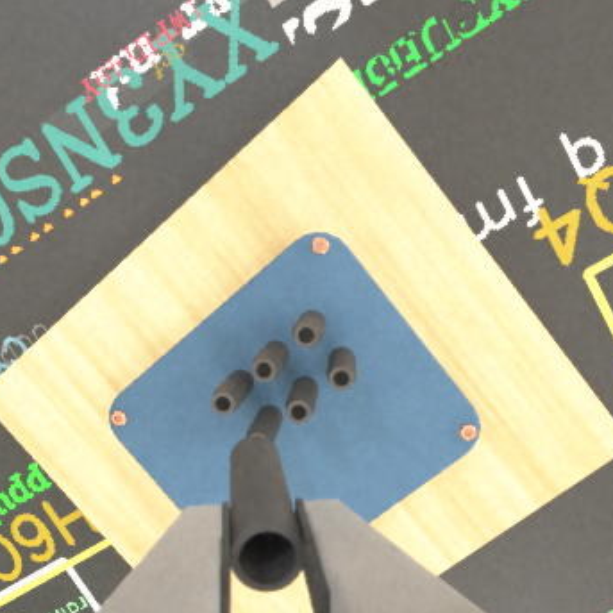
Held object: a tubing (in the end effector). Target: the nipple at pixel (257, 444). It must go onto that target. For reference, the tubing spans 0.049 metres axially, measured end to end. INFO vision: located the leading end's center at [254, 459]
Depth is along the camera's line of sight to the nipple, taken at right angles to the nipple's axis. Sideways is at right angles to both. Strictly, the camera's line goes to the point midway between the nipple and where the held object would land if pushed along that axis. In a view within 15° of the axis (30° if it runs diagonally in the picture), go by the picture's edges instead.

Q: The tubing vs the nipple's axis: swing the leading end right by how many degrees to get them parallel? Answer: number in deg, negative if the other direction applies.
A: 8
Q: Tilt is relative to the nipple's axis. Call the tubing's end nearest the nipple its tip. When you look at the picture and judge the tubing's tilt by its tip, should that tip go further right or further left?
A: The tip should go further right.
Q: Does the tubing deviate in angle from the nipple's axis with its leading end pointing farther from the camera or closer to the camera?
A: Farther
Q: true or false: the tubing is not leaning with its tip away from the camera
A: false
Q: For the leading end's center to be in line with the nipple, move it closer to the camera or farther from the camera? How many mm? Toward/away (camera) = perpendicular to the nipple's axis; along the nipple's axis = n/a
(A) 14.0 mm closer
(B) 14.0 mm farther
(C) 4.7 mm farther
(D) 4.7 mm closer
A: C
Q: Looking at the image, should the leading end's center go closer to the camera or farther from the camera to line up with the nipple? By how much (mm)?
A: Farther, 4.7 mm
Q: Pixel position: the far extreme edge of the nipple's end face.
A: [252, 455]
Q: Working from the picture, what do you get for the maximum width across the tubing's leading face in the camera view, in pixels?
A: 50 px
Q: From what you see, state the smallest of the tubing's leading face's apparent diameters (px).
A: 48 px
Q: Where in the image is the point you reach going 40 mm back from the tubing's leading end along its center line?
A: [264, 534]
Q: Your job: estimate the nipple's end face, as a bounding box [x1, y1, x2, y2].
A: [245, 433, 269, 456]
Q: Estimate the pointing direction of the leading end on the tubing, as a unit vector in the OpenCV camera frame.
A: [-0.06, -0.24, 0.97]
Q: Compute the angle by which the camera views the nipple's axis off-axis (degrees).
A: 17°
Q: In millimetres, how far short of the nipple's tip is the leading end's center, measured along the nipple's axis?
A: 25.9 mm
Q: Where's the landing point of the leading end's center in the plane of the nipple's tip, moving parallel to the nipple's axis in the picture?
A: [268, 429]
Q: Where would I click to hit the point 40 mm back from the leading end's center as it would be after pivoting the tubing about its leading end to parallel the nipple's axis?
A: [220, 535]
